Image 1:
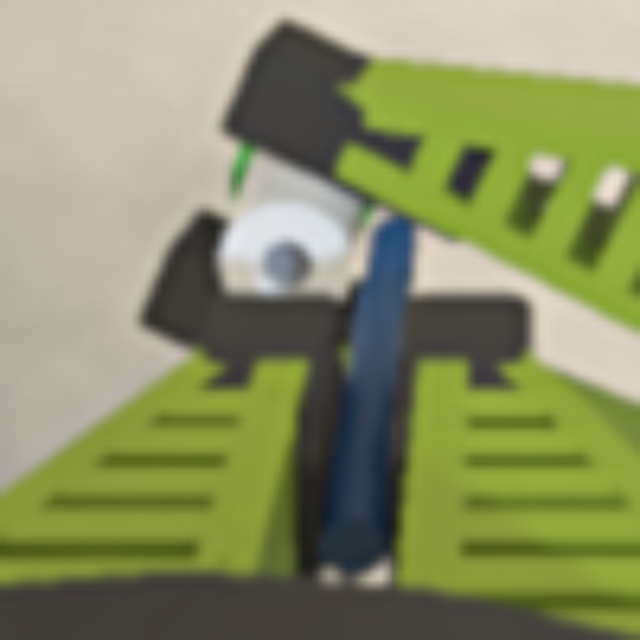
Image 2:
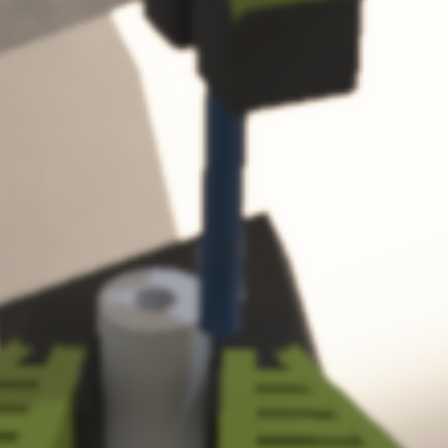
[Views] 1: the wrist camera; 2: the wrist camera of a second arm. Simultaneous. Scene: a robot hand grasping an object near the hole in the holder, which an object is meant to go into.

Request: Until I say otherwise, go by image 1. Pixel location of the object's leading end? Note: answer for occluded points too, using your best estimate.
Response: x=393, y=239
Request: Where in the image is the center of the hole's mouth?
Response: x=287, y=264
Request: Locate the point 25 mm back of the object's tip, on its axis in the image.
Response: x=378, y=356
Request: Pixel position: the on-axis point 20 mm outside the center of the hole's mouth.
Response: x=264, y=361
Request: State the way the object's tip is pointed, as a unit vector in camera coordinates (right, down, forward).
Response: [-0.03, -0.32, 0.95]
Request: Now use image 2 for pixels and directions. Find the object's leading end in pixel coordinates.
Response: x=218, y=325
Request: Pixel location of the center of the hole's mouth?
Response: x=154, y=299
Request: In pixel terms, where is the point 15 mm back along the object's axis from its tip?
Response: x=222, y=199
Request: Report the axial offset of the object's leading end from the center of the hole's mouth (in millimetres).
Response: 2.1
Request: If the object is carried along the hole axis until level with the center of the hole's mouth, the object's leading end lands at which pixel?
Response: x=218, y=341
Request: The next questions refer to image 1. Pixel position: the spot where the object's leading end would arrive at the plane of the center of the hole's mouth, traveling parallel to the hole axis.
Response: x=394, y=230
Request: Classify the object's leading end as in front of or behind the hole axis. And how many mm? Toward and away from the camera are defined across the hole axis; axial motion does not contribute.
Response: 5.2 mm in front
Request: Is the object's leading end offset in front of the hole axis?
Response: Yes
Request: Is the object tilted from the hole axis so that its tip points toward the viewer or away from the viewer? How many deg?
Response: 1° away
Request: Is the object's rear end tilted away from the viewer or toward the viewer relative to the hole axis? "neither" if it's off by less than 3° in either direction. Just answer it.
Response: neither
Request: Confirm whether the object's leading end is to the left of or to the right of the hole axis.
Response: Right
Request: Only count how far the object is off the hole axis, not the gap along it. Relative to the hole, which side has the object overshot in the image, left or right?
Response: Right
